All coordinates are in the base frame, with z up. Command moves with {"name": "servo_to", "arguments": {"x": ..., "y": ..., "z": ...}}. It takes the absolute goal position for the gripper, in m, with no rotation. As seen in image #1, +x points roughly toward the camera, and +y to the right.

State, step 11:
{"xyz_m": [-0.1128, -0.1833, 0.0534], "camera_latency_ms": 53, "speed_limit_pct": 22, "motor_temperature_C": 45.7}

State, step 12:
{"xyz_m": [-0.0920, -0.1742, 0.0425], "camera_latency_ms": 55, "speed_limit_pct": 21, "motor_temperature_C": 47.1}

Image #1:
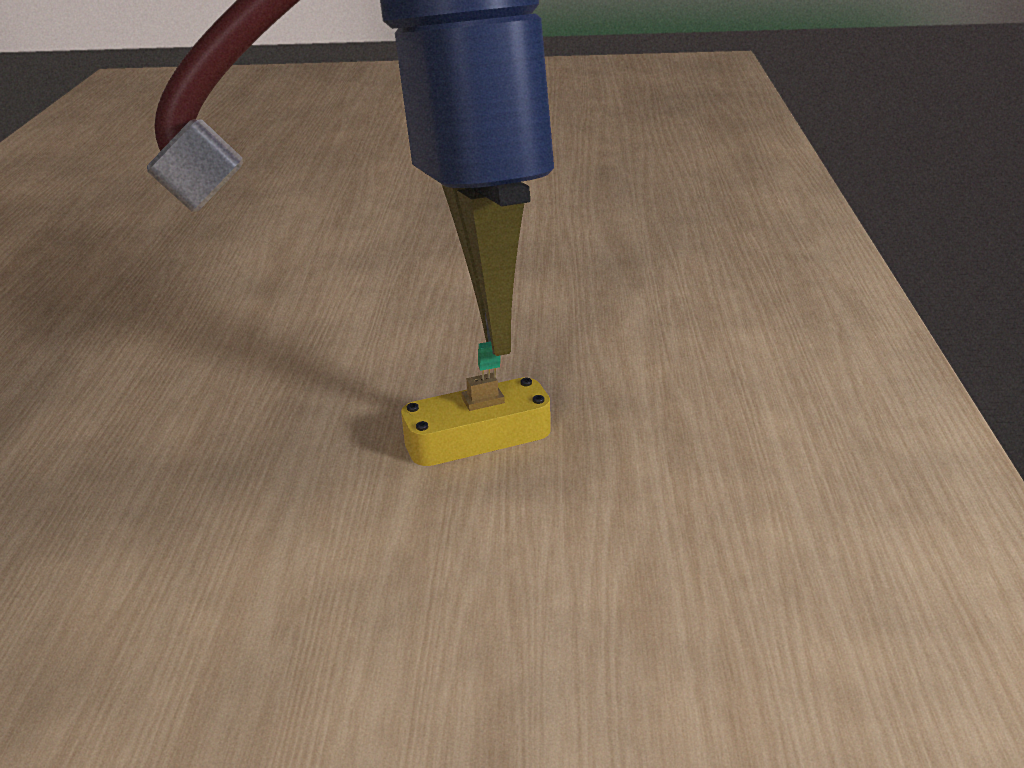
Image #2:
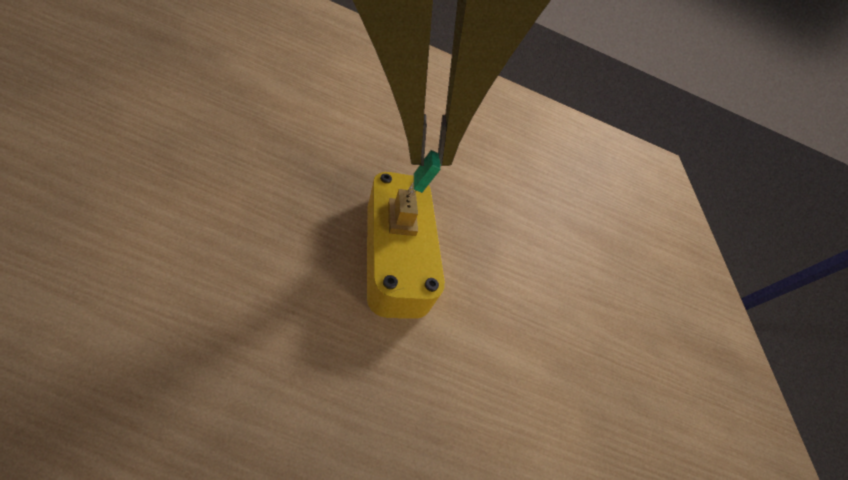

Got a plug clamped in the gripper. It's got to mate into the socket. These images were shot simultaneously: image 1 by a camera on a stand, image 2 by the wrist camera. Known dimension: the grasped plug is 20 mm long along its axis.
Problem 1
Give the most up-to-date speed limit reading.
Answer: 21%
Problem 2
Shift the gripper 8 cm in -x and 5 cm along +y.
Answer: {"name": "servo_to", "arguments": {"x": -0.1720, "y": -0.1242, "z": 0.0425}}
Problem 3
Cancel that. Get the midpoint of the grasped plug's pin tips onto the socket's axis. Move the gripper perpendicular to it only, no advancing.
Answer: {"name": "servo_to", "arguments": {"x": -0.0917, "y": -0.1771, "z": 0.0425}}
